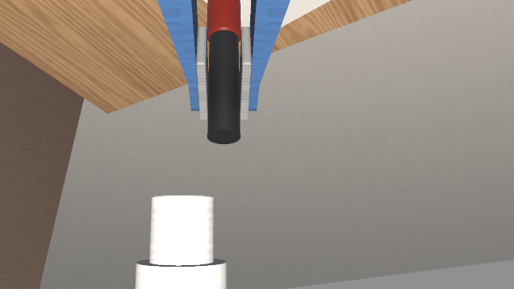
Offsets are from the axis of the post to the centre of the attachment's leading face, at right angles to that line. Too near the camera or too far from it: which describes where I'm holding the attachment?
Too near the camera.
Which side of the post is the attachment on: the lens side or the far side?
the lens side
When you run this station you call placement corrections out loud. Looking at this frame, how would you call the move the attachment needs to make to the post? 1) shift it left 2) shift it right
2
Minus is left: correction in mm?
10.6 mm
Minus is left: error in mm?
-10.6 mm
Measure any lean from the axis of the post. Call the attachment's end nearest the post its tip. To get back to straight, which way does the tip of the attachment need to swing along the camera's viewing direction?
Away from the camera
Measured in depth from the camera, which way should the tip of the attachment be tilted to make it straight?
Away from the camera
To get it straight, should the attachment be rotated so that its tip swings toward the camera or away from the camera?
Away from the camera
